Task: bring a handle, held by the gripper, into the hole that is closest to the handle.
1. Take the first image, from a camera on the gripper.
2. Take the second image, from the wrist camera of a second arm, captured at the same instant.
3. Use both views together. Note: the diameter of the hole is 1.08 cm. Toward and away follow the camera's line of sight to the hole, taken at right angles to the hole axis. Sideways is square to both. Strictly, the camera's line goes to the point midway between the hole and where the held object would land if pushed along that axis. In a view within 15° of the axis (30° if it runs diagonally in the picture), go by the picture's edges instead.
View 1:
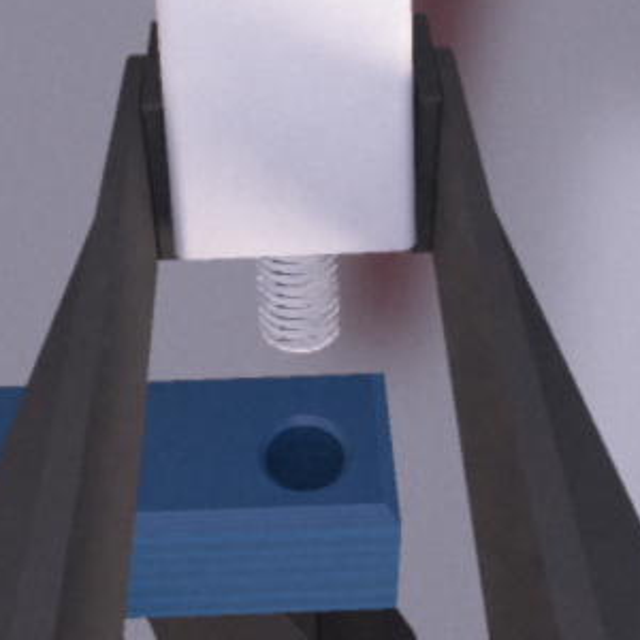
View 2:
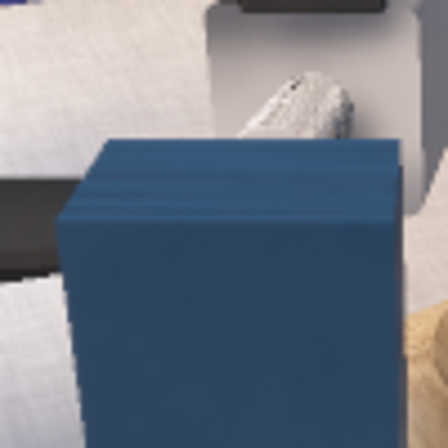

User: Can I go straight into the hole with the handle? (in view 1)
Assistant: No. Swing the handle's tail end 9.0 deg closer to the camera, pivoting on its tip. Then guide it straight in.
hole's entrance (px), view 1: [304, 452]
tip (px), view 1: [300, 328]
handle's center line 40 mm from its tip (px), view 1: [286, 30]
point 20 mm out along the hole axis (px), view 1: [302, 351]
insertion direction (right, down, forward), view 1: [0.02, 0.79, 0.62]
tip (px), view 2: [271, 166]
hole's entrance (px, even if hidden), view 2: [241, 254]
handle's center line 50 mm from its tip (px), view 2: [367, 47]
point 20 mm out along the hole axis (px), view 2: [265, 178]
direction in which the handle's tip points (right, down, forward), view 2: [-0.13, 0.42, -0.90]
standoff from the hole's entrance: 24 mm
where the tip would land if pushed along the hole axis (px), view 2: [243, 255]
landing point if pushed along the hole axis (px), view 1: [303, 451]
